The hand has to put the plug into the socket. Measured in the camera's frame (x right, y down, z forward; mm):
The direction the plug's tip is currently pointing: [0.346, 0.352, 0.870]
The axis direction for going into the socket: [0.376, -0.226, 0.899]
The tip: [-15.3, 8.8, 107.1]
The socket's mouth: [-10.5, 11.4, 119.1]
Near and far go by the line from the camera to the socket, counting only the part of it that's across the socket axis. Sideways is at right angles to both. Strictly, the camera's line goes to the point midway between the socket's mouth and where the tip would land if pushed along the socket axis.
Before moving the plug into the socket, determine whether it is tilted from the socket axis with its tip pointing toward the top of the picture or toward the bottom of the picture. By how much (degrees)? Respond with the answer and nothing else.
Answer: down, 28 degrees
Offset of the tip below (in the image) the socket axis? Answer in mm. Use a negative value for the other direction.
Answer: -4.6
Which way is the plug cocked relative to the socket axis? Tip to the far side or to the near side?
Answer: far side
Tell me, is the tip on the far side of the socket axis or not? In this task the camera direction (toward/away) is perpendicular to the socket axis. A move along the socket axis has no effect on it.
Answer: no
